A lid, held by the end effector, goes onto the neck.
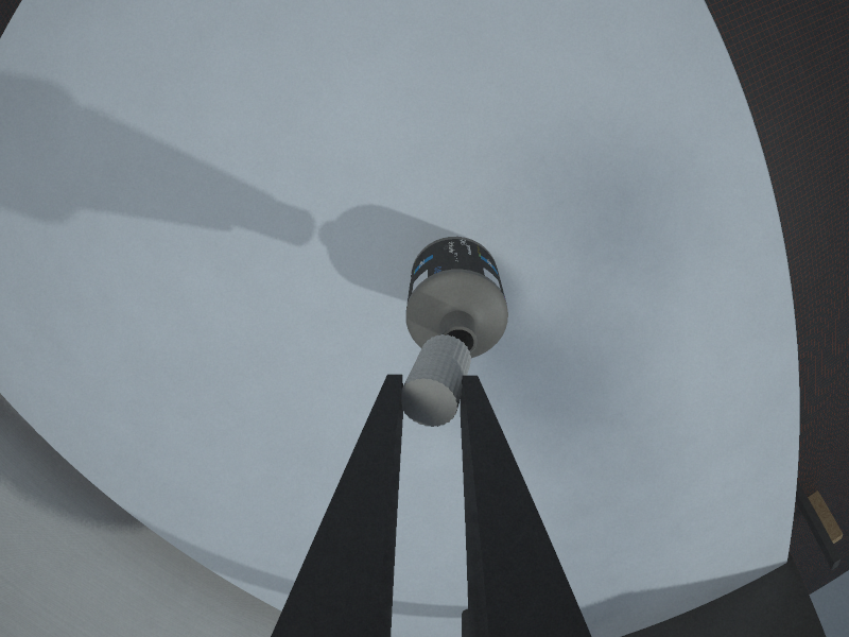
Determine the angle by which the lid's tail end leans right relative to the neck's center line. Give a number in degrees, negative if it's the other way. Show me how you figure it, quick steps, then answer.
Leading end at [445, 357]
30 mm back along its center line: [428, 401]
If it were straight, that would be at [446, 408]
The difference has a component of 17.2 px left
At about 2.95 px/mm, that's 17.2 / 2.95 = 5.8 mm
Its tail end leans asin(5.8 / 30) = 11° that way, so its leading end points right
Answer: -11
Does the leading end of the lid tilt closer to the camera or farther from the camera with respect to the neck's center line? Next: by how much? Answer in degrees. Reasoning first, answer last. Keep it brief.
Leading end at [445, 357]
30 mm back along its center line: [428, 401]
If it were straight, that would be at [446, 408]
The difference has a component of 6.6 px closer to the camera
At about 2.18 px/mm, that's 6.6 / 2.18 = 3.0 mm
Its tail end leans asin(3.0 / 30) = 6° that way, so its leading end points farther from the camera
Answer: 6 degrees farther
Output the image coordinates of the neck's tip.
[458, 342]
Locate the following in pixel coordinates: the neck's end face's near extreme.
[458, 326]
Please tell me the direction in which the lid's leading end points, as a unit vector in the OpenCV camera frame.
[0.23, -0.42, 0.88]
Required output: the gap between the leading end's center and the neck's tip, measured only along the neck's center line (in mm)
10.5
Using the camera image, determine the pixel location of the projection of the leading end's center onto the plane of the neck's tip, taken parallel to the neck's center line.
[445, 342]
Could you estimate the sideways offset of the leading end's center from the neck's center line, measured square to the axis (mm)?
5.3
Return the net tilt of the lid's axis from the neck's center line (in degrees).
13
